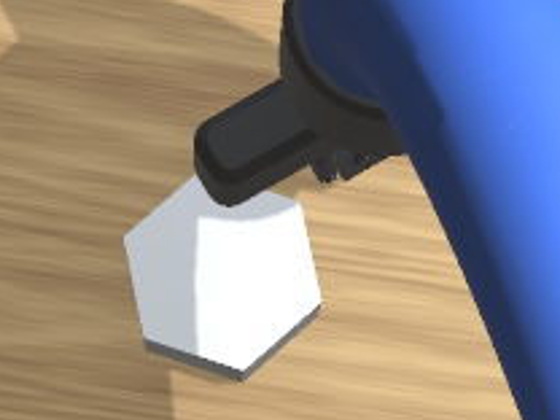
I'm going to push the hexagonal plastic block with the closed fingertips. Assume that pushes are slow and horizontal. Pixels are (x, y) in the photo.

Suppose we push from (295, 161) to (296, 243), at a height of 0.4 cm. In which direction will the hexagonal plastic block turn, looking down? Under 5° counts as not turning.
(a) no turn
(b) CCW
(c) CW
c
